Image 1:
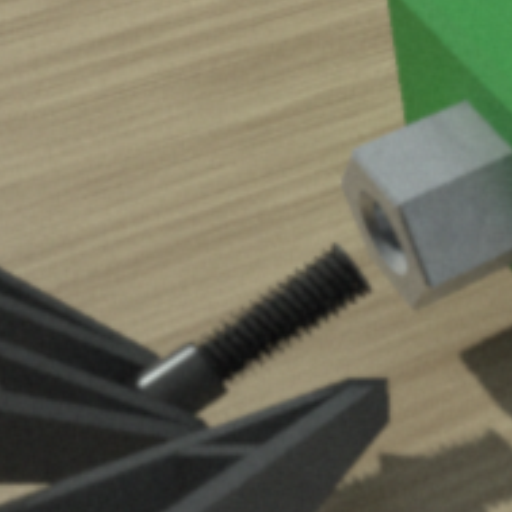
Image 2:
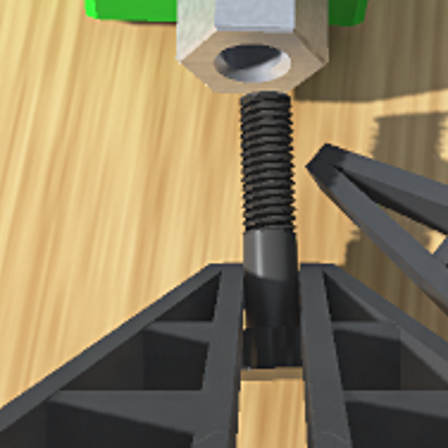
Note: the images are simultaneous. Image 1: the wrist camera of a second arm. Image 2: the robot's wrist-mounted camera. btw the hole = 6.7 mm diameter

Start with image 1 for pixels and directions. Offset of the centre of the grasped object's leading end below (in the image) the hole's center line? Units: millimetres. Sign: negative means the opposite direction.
2
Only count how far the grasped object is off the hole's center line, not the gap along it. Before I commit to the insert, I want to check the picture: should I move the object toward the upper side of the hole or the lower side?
Move it toward the upper side in the picture.
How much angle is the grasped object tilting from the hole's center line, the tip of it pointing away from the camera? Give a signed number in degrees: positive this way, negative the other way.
-7
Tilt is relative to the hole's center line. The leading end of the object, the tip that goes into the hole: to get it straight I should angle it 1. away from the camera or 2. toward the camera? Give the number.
1
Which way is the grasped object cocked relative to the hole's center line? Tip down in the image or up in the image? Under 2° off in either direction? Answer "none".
Up
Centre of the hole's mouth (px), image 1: [382, 233]
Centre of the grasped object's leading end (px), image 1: [354, 267]
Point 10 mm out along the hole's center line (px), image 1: [280, 280]
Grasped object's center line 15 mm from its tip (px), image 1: [209, 366]
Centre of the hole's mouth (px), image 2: [252, 63]
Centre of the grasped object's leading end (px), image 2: [265, 98]
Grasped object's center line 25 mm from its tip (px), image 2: [272, 327]
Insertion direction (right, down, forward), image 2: [0.00, -0.89, 0.46]
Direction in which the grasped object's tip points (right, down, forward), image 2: [-0.03, -0.96, 0.27]
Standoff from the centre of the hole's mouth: 4 mm
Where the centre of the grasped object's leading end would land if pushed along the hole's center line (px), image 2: [265, 68]
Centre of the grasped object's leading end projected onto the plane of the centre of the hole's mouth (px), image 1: [391, 250]
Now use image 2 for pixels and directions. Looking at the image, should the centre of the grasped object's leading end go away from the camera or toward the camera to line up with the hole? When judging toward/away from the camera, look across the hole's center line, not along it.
Toward
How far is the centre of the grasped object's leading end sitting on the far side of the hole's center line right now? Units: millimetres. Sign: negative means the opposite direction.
1
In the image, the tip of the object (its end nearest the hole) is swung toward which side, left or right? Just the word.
left
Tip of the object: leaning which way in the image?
Left
